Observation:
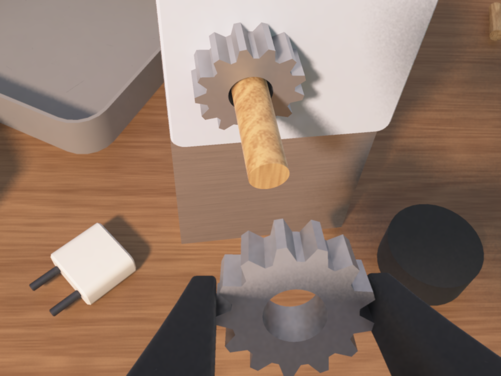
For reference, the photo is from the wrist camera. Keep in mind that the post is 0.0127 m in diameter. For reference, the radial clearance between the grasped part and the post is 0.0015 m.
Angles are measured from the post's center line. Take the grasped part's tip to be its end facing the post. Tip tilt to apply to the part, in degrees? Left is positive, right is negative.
+3°
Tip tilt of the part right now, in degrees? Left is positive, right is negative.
-3°
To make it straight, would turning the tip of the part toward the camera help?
Yes
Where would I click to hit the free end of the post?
(268, 176)
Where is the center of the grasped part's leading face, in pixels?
(290, 282)
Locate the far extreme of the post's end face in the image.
(271, 188)
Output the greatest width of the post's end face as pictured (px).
42
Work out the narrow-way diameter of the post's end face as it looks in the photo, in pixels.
24
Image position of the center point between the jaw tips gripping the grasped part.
(290, 294)
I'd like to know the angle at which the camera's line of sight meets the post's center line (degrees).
54
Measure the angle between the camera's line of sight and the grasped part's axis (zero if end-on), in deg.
36
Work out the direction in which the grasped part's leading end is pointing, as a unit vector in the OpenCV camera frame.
[-0.01, -0.42, 0.91]
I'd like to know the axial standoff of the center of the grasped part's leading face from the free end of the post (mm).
35.4
